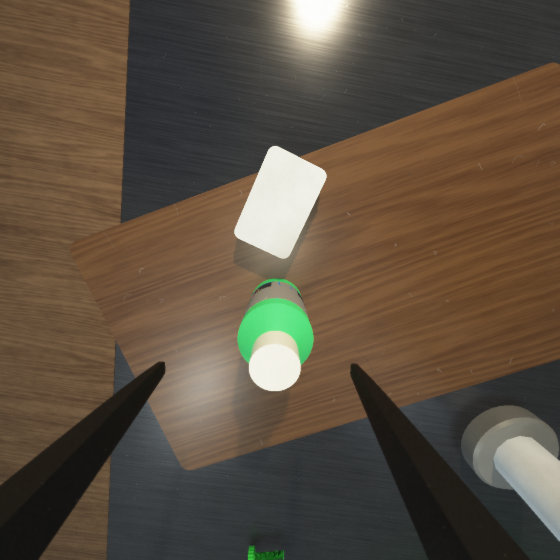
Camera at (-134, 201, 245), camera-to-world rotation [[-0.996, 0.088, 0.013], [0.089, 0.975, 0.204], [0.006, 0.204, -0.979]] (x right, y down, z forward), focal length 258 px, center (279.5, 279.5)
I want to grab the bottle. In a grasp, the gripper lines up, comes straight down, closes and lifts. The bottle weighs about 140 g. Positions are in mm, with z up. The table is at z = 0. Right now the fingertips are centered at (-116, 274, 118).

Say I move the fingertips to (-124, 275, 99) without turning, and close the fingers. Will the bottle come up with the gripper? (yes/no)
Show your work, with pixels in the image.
Open fingertips: (192, 349) and (354, 350)
Their height above the table: 99 mm
Way in: clear.
The fingers overlap it by 20 mm from their tips.
Width at the pads: 28 mm
Once gripped, the pads press on it about 20° from head-on.
Weight: about 140 g
Center of mass: (275, 322), 0 mm horizontally from the middle of where it's gripped
The pads can hold that.
Answer: yes

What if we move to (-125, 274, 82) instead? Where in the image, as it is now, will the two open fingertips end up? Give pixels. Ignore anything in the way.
(200, 337) and (348, 338)

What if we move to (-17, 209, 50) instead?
(57, 249) and (191, 251)
